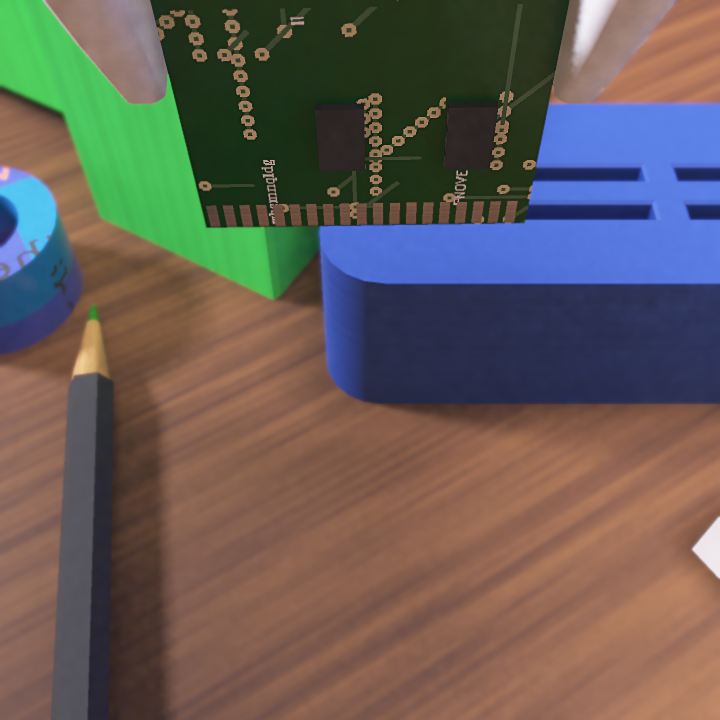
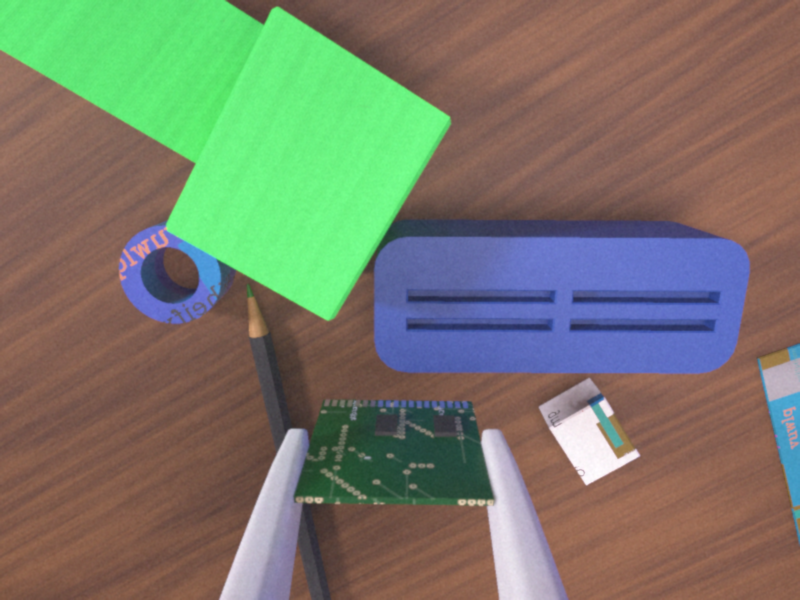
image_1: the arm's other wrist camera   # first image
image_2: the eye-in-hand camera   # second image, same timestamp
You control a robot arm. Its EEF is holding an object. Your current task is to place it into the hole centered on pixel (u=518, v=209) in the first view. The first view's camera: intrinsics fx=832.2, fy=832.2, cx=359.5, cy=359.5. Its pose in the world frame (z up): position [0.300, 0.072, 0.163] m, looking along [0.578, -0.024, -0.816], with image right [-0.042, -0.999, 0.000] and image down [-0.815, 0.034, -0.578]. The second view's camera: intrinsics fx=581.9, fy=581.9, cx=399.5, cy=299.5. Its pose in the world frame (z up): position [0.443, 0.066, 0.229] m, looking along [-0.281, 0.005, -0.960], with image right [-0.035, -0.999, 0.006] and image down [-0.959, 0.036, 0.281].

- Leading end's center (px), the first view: [365, 222]
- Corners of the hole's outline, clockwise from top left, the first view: [382, 202], [653, 202], [657, 217], [382, 217]
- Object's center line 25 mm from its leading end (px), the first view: [361, 43]
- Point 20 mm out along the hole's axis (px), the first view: [542, 98]
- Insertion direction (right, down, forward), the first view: [0.00, 0.58, 0.82]
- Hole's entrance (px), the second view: [480, 325]
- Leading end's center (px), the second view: [397, 402]
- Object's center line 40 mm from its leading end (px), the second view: [393, 494]
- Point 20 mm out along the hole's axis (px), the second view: [491, 351]
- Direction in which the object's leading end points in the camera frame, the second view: [0.02, -0.29, 0.96]
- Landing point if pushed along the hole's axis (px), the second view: [397, 380]
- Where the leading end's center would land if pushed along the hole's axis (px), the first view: [364, 296]
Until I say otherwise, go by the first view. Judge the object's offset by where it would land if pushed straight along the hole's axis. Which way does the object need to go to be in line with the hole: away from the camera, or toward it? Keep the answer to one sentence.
It needs to go away from the camera.
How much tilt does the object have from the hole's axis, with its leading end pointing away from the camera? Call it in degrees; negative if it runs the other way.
+1
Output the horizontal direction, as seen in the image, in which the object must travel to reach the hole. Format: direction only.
right
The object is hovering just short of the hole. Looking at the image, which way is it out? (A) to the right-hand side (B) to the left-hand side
B
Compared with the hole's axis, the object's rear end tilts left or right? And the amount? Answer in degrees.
Left, 1°
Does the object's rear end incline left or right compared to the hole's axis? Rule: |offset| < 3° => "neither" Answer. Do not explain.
neither
